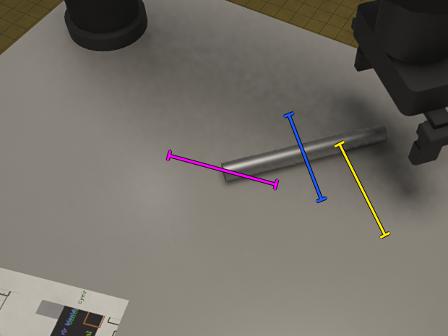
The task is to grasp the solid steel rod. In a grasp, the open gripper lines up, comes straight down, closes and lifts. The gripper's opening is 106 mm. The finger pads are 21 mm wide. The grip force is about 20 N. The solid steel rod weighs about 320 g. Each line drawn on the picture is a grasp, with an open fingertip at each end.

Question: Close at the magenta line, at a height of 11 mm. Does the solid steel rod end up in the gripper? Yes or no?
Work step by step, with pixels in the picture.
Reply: Open fingertips: (169, 155) and (275, 184)
Way in: clear.
The fingers overlap it by 7 mm from their tips.
They meet a corner or a slope.
That's too steep for friction to hold.
Answer: No
